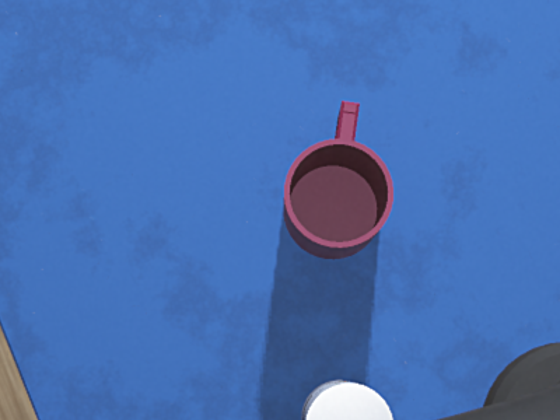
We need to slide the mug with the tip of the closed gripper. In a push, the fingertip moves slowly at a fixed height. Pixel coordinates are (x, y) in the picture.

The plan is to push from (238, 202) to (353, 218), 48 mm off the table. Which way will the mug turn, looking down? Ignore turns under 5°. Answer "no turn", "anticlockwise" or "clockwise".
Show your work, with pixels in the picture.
In the picture, it goes mostly right.
The center of mass is at (336, 193).
The push's line passes below the center of mass.
Pushing right, below the center of mass, turns it counterclockwise.
Answer: anticlockwise
